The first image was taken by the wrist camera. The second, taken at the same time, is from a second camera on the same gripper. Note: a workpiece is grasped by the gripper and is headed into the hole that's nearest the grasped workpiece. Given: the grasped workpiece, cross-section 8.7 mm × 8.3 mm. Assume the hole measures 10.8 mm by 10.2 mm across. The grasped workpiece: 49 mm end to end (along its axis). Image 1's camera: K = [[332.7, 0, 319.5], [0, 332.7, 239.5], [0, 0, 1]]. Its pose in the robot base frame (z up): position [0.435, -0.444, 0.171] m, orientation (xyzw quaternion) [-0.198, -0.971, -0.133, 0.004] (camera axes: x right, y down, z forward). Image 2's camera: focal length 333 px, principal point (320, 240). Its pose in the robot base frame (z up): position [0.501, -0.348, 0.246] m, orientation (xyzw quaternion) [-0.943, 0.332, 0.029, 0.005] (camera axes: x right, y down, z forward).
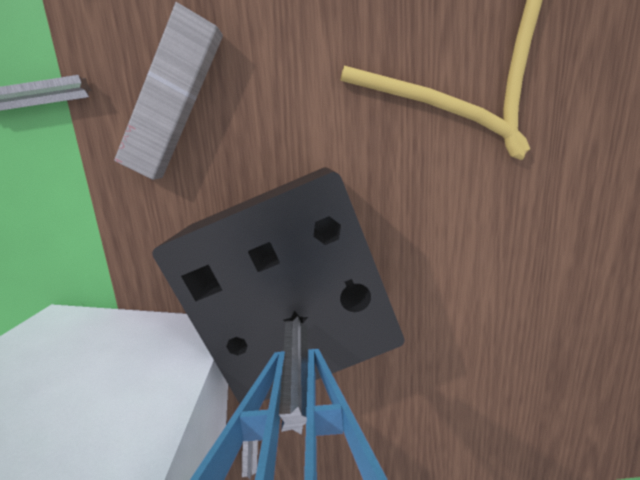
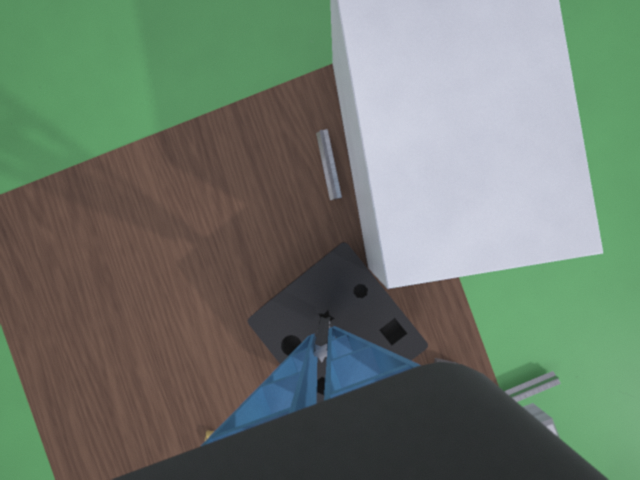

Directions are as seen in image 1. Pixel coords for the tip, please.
(295, 326)
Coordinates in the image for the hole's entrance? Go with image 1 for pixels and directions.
(295, 322)
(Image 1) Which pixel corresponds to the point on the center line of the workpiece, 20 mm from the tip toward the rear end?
(295, 355)
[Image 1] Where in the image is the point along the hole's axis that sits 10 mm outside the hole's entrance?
(295, 335)
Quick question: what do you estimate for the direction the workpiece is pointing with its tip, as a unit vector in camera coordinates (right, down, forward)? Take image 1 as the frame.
[-0.07, -0.25, 0.97]
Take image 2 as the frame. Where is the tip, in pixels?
(326, 322)
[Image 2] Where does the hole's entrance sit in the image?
(325, 318)
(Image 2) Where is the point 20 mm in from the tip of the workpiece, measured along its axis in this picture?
(324, 332)
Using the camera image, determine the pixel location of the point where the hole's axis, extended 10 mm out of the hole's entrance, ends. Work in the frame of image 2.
(325, 322)
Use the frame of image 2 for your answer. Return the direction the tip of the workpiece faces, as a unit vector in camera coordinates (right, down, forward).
[0.06, -0.02, 1.00]
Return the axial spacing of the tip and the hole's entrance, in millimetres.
5.6 mm
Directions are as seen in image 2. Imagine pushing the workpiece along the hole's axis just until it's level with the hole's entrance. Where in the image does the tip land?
(326, 320)
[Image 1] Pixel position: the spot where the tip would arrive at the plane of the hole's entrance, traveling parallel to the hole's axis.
(295, 319)
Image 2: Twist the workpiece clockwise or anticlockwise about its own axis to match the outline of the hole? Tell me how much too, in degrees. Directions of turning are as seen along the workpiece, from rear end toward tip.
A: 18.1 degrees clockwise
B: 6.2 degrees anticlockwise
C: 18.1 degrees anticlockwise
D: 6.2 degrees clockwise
C
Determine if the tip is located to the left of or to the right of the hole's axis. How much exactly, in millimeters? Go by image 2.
right, 0.4 mm
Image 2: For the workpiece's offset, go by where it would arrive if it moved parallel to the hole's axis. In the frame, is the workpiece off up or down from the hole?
down
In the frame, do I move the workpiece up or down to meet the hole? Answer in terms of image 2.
up
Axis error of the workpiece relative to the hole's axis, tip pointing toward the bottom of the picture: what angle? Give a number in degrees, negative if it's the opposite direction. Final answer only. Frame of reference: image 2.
-0.5
